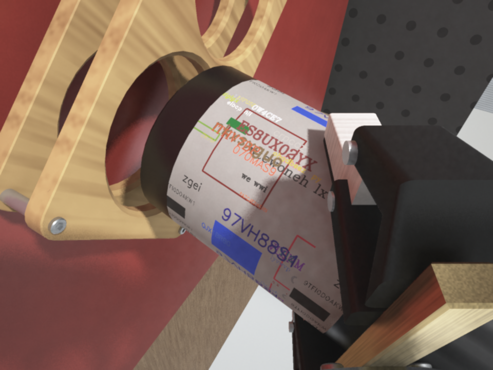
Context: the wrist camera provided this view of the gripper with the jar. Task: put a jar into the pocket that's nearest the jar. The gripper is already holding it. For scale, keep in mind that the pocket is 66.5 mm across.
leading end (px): [198, 140]
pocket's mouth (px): [173, 140]
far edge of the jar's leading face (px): [225, 152]
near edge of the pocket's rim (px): [118, 119]
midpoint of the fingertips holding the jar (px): [324, 206]
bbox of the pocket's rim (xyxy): [110, 57, 216, 213]
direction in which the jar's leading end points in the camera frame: [-0.80, -0.51, 0.31]
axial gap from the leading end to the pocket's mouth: 9.8 mm
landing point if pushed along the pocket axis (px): [178, 132]
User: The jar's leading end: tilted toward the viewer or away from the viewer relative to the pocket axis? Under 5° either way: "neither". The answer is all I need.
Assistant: neither
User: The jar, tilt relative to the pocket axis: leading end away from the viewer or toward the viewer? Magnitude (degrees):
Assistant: 1° away
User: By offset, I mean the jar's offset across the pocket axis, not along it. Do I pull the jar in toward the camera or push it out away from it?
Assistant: Pull it in toward the camera, 1.8 mm.
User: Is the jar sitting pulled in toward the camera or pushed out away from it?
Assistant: Pushed out away from the camera, 1.8 mm.
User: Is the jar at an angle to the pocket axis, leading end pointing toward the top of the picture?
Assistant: yes
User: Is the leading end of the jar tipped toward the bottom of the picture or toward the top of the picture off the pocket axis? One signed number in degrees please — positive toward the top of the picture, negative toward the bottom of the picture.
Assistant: 9
